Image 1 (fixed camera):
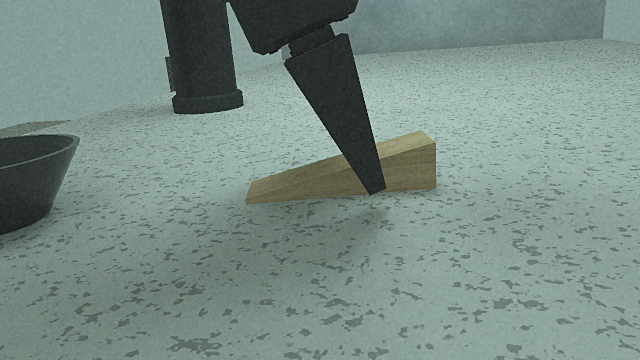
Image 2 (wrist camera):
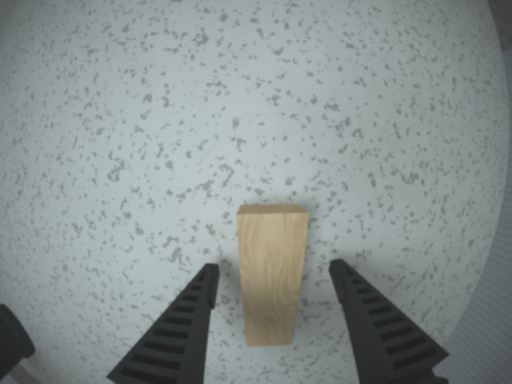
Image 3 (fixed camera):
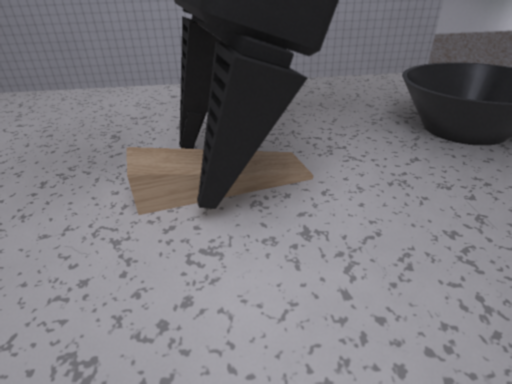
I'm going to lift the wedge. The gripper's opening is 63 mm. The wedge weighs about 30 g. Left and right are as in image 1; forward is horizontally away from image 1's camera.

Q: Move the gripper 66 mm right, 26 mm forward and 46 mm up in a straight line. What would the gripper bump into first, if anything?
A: Nothing
